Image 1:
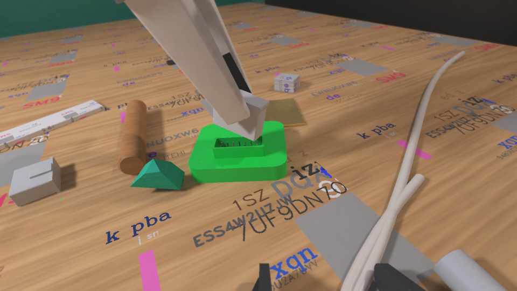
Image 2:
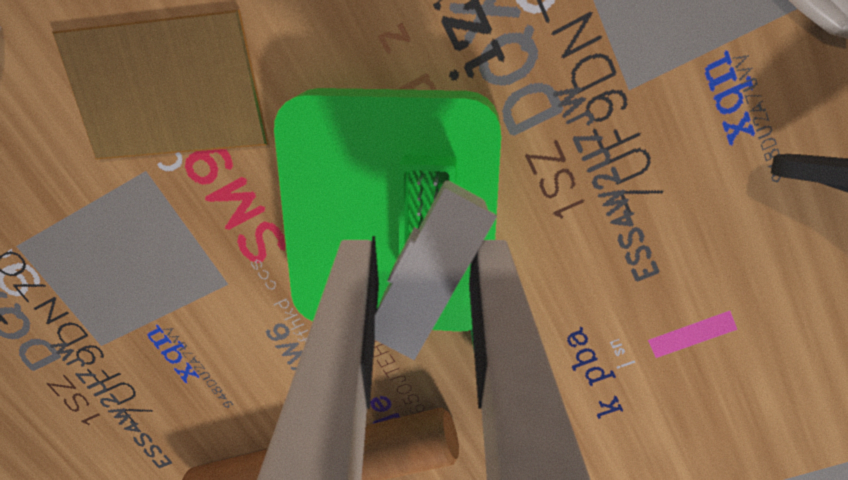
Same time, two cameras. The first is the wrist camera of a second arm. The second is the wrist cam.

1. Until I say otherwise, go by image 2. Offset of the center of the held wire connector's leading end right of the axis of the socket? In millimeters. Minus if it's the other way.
2.6

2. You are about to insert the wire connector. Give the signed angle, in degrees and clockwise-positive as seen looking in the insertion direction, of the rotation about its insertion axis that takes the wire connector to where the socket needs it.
-27°

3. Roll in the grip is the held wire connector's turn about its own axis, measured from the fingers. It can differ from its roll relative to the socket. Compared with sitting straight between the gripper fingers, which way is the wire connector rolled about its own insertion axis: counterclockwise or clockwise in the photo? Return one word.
clockwise

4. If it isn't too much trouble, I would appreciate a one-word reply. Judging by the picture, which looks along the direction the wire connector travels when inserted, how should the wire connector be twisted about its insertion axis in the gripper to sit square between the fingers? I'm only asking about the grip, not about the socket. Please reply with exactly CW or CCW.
CCW

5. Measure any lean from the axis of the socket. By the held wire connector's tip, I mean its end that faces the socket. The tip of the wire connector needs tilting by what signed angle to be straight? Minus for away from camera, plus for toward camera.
+12°

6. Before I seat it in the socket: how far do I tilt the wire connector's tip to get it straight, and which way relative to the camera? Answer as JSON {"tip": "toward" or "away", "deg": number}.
{"tip": "toward", "deg": 12}

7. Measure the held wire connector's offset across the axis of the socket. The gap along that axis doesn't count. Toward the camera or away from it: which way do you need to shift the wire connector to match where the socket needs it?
Away

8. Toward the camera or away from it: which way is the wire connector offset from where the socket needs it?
Toward
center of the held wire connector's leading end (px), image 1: (237, 128)
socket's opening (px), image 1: (238, 141)
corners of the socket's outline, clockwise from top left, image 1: (216, 138), (262, 136), (262, 145), (214, 147)
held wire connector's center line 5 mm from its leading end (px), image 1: (237, 122)
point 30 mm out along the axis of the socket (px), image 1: (233, 102)
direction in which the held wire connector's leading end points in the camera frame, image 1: [-0.13, 0.78, 0.61]
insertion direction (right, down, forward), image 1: [0.07, 0.81, 0.58]
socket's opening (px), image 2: (426, 231)
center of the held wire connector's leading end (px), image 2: (433, 249)
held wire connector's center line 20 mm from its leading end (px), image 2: (430, 271)
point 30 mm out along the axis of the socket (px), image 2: (413, 286)
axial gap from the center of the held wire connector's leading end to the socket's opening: 12.3 mm
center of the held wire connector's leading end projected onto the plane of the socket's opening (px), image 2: (437, 229)
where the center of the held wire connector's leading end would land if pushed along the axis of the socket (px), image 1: (239, 143)

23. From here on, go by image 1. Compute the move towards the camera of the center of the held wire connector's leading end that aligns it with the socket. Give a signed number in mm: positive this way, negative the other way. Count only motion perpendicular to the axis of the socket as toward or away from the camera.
-2.9

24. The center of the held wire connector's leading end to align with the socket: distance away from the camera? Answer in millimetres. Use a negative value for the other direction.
2.9
